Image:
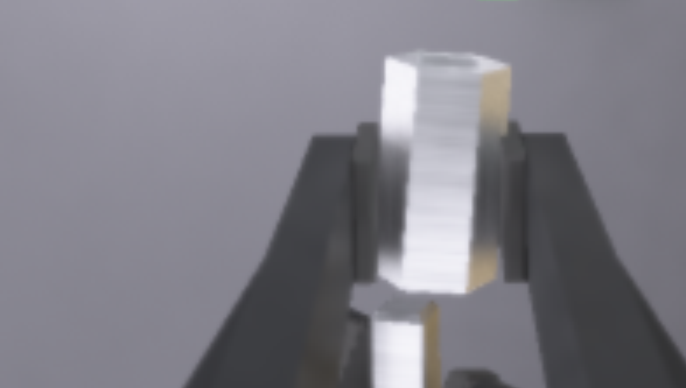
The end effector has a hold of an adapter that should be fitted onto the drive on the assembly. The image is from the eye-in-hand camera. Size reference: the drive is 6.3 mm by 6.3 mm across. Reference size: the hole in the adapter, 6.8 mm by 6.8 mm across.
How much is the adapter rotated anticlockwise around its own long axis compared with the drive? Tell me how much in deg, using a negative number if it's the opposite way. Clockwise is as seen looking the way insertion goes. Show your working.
Across its leading end, its midline runs from (374, 271) to (491, 280)
Matched to the drive, that would run from (378, 266) to (489, 286)
So it's rolled about 18° anticlockwise
So: 18
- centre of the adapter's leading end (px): (433, 276)
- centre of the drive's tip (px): (404, 305)
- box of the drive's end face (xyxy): [375, 295, 434, 316]
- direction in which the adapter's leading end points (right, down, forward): [-0.07, 0.99, 0.07]
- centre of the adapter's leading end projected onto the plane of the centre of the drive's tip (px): (434, 314)
